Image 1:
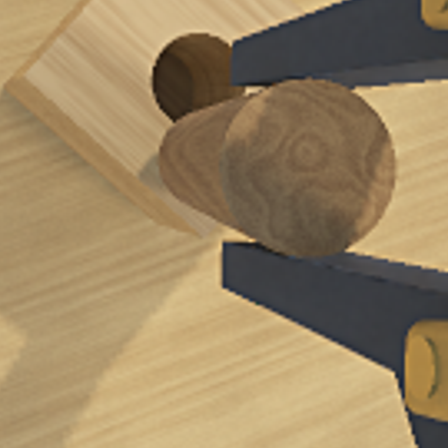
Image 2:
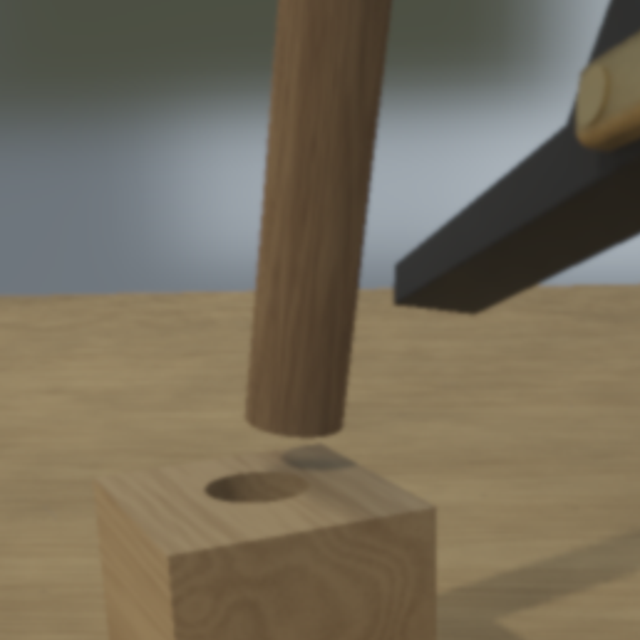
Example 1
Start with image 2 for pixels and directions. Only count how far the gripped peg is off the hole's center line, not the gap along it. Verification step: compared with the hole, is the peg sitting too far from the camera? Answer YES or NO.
YES
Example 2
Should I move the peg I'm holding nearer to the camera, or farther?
I should move it nearer.
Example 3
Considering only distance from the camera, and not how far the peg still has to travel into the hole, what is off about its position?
It is too far from the camera
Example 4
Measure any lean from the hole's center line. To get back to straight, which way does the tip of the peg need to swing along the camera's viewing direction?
Toward the camera
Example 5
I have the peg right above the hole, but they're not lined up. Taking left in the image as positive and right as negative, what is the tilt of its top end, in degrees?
-8°
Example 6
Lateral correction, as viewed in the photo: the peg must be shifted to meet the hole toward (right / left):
Left
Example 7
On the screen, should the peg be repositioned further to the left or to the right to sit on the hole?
It should be repositioned further to the left.
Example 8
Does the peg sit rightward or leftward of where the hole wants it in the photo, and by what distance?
Rightward, 7.1 mm
